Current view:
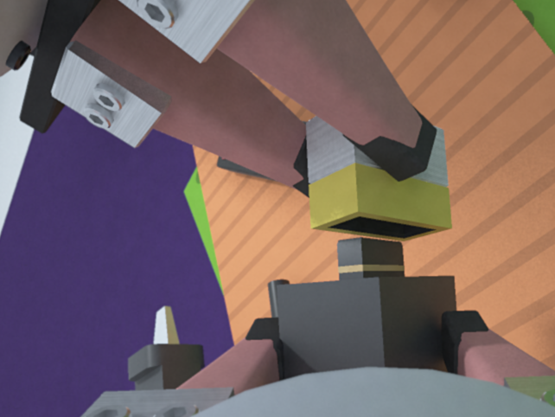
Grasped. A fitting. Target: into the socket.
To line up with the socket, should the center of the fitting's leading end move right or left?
Right
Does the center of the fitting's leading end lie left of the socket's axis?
Yes
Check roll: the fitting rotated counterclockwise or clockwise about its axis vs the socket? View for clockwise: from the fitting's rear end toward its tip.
Clockwise
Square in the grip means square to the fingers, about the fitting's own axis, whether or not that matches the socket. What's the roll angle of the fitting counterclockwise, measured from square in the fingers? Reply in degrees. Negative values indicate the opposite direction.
+31
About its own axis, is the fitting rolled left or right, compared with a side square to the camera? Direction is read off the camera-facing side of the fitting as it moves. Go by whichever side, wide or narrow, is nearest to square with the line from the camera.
Left
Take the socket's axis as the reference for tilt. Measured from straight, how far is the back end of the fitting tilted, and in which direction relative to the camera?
6°, away from the camera
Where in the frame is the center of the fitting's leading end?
(371, 240)
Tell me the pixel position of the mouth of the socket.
(384, 228)
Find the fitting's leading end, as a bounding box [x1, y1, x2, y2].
[338, 237, 401, 244]
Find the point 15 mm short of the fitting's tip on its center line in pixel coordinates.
(376, 309)
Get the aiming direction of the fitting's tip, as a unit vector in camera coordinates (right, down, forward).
[-0.06, -1.00, 0.03]
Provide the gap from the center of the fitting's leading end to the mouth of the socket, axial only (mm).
2.3
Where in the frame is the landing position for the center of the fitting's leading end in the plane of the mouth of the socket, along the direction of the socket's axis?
(371, 230)
